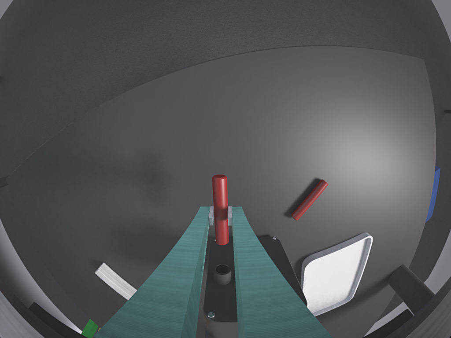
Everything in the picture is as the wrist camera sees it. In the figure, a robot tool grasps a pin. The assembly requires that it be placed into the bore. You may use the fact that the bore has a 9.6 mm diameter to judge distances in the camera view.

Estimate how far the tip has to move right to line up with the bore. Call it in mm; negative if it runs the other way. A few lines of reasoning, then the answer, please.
Tip at (222, 241), bore at (222, 268)
Gap along the axis ≈ 20.1 mm
Pushed straight in, it lands at (222, 262)
Its miss has a component of 0.2 px right
Scale that way ≈ 1.35 px/mm
Offset = 0.2 / 1.35 = 0.1 mm
Final answer: -0.1

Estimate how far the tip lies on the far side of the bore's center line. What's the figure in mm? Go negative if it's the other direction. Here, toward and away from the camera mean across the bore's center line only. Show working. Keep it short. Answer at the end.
Tip at (222, 241), bore at (222, 268)
Gap along the axis ≈ 20.1 mm
Pushed straight in, it lands at (222, 262)
Its miss has a component of 6.5 px farther from the camera
Scale that way ≈ 0.89 px/mm
Offset = 6.5 / 0.89 = 7.3 mm
Final answer: 7.3

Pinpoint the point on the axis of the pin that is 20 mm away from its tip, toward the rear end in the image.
(221, 217)

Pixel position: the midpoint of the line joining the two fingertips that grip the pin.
(221, 210)

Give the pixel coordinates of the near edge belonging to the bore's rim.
(222, 273)

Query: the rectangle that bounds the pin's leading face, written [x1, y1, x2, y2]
[217, 238, 227, 245]

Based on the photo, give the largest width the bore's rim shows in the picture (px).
13

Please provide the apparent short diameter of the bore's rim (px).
9

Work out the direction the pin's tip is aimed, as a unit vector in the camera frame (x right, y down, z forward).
[0.03, 0.97, 0.22]

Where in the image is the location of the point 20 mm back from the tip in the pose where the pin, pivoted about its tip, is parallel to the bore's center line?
(222, 217)

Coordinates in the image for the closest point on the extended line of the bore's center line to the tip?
(222, 248)
